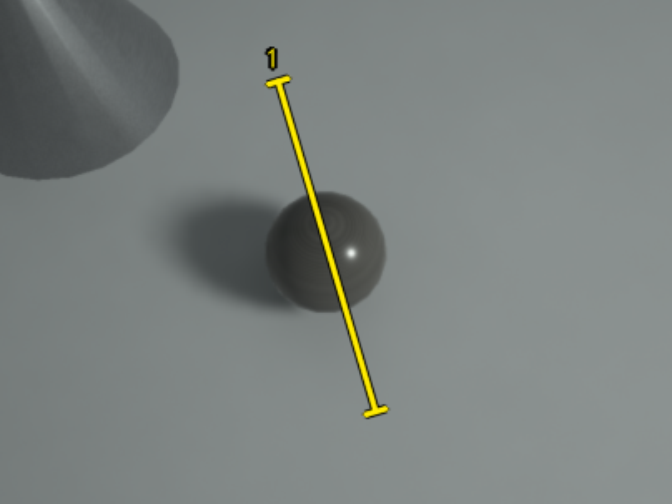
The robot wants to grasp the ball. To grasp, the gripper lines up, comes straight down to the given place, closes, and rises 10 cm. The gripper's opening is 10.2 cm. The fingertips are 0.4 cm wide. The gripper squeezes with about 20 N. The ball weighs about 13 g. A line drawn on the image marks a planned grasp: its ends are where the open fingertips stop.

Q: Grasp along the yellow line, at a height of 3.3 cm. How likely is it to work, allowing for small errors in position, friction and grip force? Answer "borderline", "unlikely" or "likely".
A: unlikely
